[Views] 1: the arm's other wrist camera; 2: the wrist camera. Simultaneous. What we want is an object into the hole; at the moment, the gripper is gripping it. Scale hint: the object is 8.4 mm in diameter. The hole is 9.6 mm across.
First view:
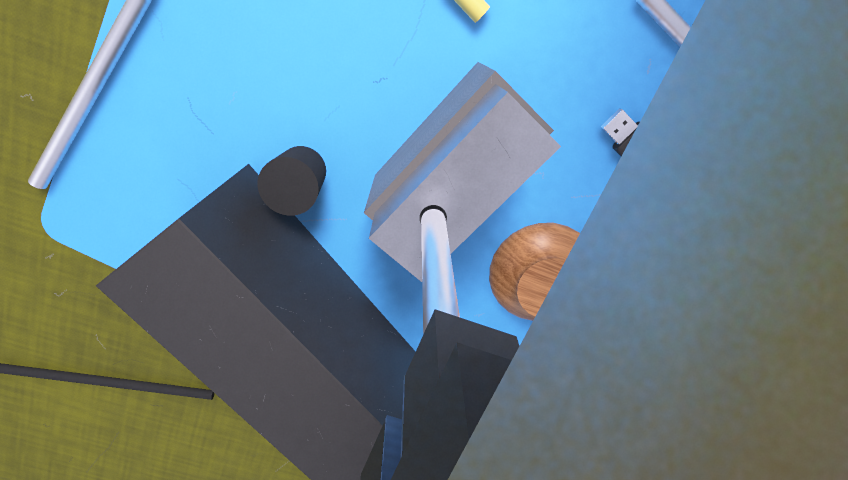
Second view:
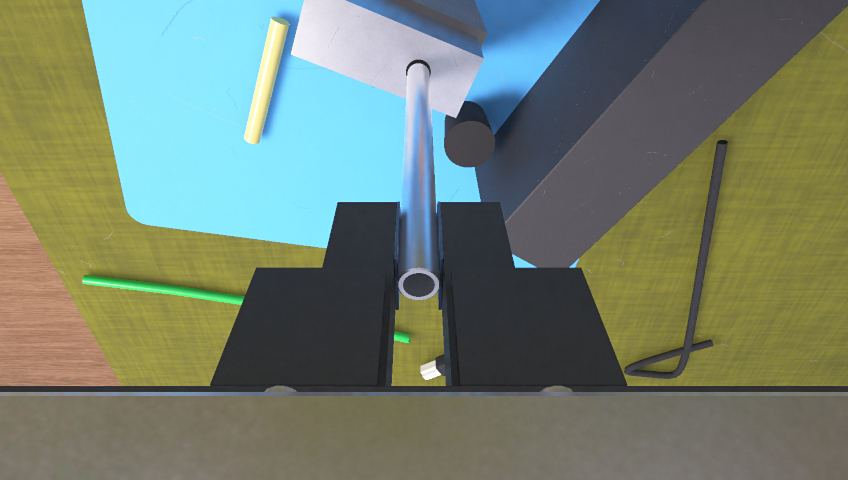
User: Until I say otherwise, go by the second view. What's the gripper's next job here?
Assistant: It's lined up and straight, so slide it straight in.
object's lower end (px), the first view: (433, 220)
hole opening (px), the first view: (433, 218)
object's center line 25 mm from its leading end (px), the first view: (435, 249)
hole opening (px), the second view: (418, 72)
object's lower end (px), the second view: (418, 74)
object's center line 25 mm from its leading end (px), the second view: (418, 99)
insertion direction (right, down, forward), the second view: [0.00, -0.60, 0.80]
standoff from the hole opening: 2.6 mm
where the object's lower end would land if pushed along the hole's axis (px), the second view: (418, 72)
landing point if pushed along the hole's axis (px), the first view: (433, 218)
